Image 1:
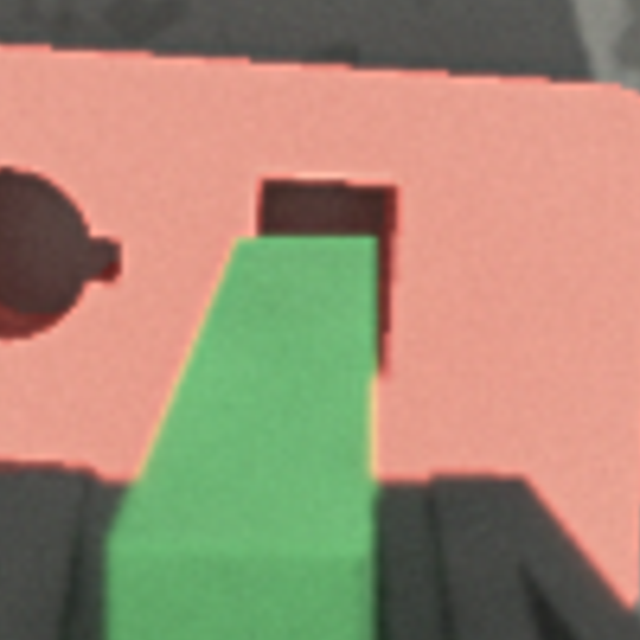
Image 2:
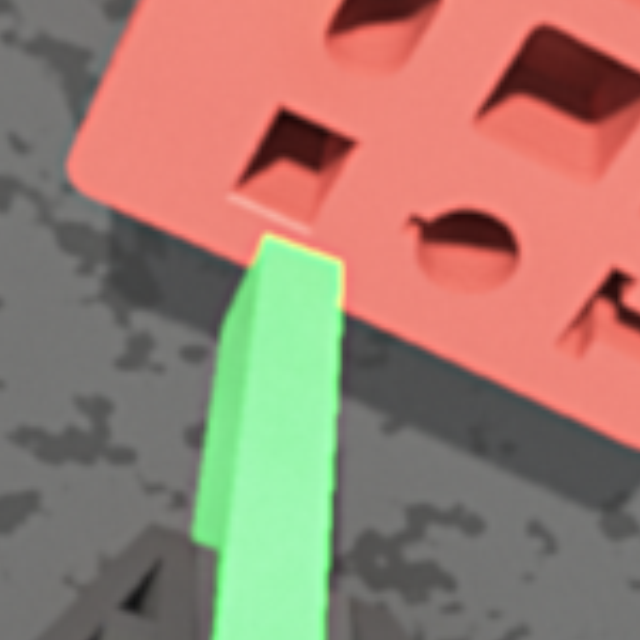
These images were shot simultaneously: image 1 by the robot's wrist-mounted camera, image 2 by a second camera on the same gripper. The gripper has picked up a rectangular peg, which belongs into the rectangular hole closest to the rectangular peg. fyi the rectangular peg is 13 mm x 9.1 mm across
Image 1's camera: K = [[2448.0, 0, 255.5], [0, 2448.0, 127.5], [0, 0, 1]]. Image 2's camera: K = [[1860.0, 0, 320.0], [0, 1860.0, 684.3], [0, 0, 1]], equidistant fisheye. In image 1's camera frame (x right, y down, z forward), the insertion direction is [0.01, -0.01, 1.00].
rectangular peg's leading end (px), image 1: (305, 333)
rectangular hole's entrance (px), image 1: (322, 274)
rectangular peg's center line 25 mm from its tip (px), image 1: (292, 414)
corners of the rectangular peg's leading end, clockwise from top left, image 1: (236, 235), (375, 235), (374, 430), (237, 429)
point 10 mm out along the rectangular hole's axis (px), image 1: (324, 284)
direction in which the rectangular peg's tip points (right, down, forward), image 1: [0.05, -0.10, 0.99]
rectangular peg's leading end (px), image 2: (282, 293)
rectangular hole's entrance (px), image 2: (294, 169)
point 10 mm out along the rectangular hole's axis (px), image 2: (284, 212)
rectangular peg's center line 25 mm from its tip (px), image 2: (269, 421)
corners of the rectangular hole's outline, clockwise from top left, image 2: (279, 106), (359, 143), (307, 230), (230, 195)
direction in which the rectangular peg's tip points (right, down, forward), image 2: [0.04, -0.68, 0.73]
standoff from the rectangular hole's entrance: 29 mm
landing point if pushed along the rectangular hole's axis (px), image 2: (310, 162)
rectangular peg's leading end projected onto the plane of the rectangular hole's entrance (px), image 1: (302, 299)
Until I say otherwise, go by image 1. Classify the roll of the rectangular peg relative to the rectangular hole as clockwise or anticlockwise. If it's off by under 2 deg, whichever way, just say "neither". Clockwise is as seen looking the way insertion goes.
anticlockwise
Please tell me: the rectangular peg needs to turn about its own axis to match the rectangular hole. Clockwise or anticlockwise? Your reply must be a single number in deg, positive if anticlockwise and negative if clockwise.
-4
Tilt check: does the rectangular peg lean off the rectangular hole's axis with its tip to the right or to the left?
right
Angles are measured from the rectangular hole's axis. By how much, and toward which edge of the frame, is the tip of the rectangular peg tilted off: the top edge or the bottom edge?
5° toward the top edge
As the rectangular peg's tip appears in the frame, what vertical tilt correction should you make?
Tip tilted down
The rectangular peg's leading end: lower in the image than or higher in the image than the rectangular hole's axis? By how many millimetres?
2 mm lower
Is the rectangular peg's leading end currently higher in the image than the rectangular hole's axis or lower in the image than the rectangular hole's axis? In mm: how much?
2 mm lower
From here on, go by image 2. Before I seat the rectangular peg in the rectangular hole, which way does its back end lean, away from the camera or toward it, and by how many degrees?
Toward the camera, by 5 degrees.
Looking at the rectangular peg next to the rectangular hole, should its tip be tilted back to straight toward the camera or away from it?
Its tip should be tilted back toward the camera.
